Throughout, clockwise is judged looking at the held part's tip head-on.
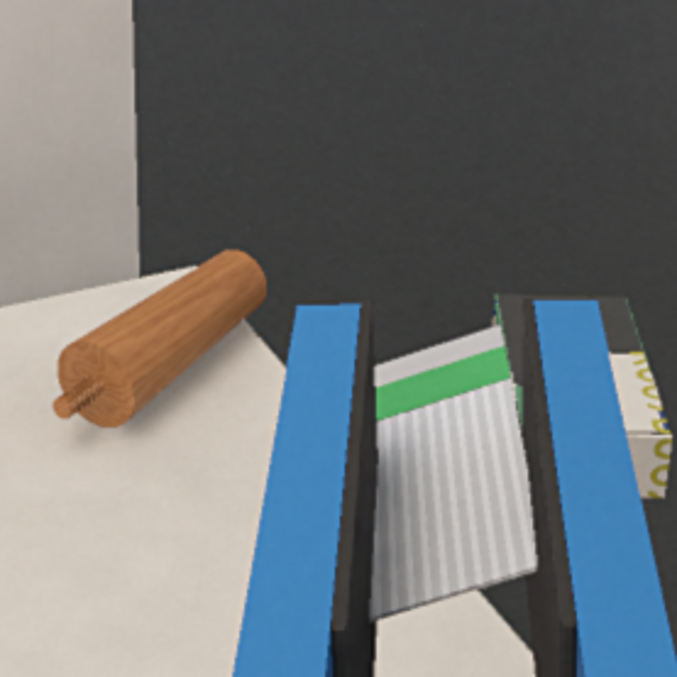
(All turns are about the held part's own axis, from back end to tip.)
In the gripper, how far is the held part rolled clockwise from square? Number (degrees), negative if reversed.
+18
